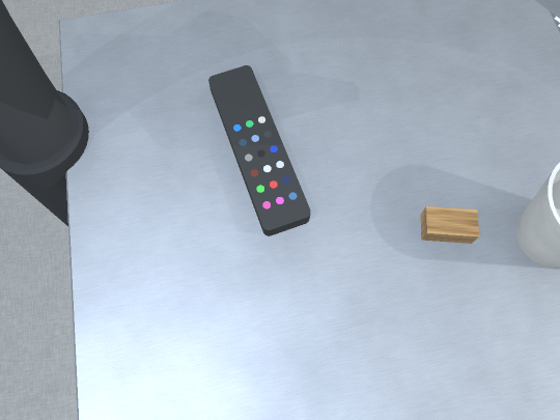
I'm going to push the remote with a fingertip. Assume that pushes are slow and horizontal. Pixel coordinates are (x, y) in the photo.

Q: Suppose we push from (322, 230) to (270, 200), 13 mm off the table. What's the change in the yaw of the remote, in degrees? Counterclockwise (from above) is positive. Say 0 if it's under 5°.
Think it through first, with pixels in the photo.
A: In the photo, it goes mostly left.
The center of mass is at (257, 146).
The push's line passes below the center of mass.
Pushing left, below the center of mass, turns it clockwise.
Answer: -11
